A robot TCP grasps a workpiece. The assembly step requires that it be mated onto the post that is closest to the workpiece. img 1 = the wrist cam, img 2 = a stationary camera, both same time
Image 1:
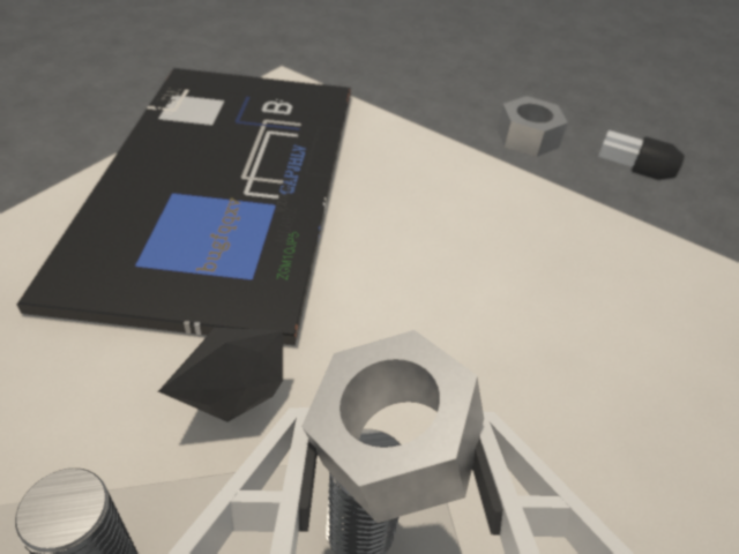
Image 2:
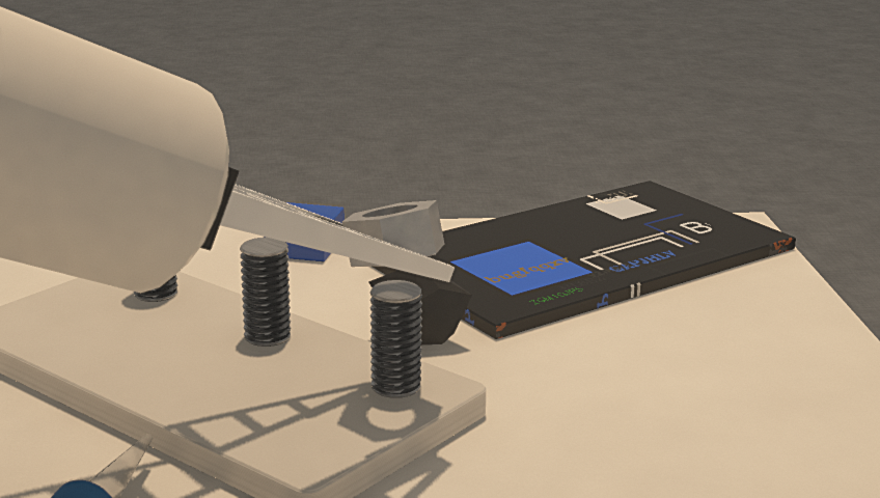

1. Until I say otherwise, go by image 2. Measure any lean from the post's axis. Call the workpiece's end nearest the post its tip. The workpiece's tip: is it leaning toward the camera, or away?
toward

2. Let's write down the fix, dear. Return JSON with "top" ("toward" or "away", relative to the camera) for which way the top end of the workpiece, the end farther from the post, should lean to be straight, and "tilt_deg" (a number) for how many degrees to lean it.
{"top": "toward", "tilt_deg": 12.7}

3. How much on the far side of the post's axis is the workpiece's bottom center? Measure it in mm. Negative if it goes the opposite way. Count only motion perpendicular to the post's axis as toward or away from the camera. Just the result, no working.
-5.8

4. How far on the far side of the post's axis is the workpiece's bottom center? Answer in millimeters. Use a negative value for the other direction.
-5.8

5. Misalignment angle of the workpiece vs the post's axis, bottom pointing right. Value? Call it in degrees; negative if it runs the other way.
10.5

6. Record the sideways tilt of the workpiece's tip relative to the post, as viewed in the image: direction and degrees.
Right, 10.5°
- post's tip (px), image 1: (370, 462)
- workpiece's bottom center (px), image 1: (403, 442)
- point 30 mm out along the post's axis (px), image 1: (384, 370)
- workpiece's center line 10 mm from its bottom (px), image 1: (393, 412)
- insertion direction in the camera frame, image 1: [-0.07, 0.70, 0.71]
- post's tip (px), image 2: (396, 289)
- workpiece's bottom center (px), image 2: (398, 255)
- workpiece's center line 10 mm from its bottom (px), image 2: (392, 222)
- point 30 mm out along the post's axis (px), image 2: (396, 195)
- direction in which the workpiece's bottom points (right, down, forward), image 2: [0.18, 0.97, 0.16]
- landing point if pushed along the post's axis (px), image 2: (398, 297)
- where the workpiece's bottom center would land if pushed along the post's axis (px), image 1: (396, 478)
